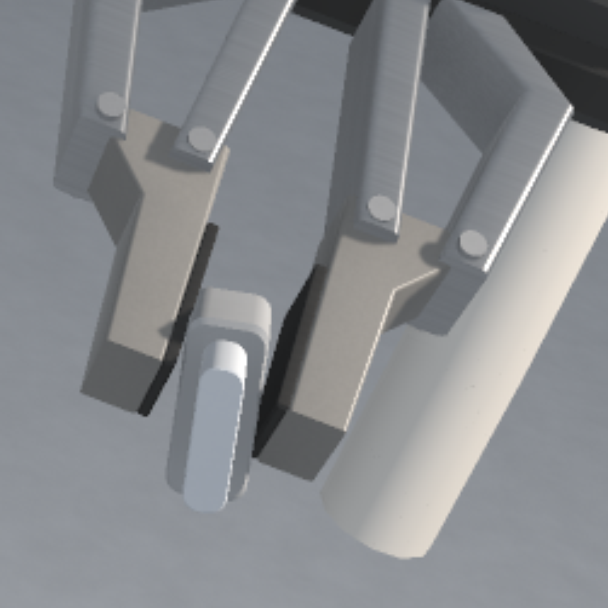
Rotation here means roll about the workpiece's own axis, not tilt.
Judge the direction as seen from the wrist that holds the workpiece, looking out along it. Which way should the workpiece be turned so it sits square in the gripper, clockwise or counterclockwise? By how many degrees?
counterclockwise, 13°

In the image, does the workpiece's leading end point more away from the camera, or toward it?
toward
